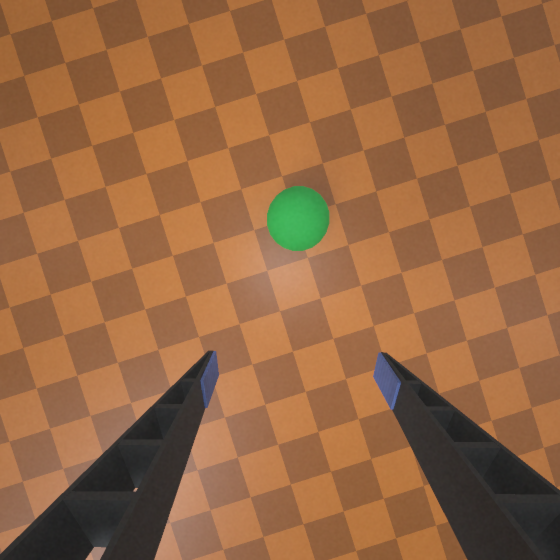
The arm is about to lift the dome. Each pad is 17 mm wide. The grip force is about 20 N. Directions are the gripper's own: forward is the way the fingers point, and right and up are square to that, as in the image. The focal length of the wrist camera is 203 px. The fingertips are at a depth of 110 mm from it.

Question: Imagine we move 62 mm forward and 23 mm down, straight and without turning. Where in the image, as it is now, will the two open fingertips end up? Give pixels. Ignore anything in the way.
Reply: (240, 331) and (339, 332)

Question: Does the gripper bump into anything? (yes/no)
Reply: yes
